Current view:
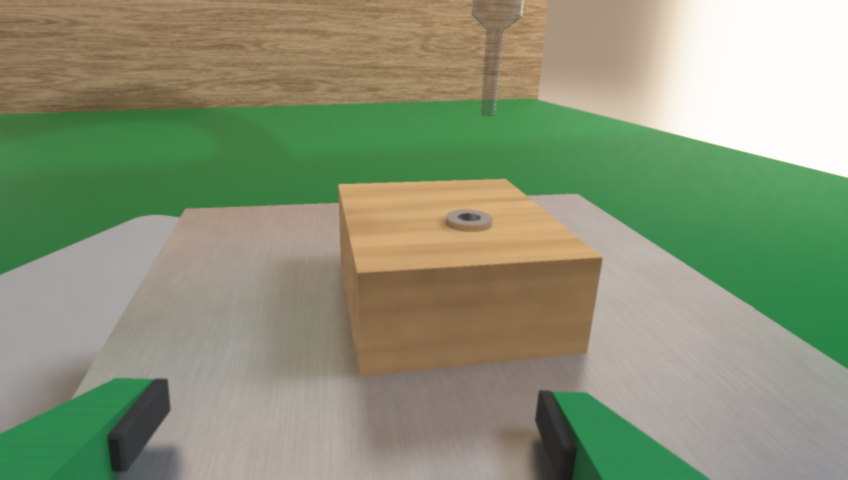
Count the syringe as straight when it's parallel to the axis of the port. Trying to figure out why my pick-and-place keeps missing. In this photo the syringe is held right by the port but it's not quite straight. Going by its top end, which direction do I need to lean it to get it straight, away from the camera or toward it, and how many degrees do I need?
Toward the camera, 7°
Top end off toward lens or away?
away
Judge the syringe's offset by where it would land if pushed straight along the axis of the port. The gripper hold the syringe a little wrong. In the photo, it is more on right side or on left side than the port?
Right side
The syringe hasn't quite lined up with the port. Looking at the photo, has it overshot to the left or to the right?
It has overshot to the right.
